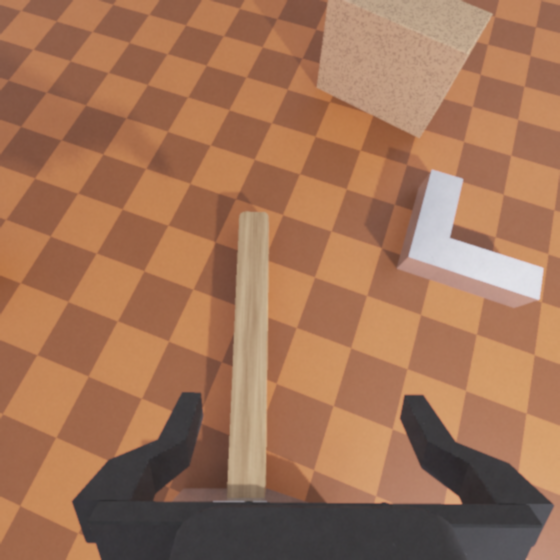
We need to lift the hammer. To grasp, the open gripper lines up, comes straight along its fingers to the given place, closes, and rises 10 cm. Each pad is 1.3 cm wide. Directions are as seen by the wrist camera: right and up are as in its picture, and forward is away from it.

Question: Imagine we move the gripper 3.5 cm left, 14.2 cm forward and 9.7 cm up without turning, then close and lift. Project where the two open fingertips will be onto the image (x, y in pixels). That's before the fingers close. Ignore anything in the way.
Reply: (200, 226) and (297, 227)

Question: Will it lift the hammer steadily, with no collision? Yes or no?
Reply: No
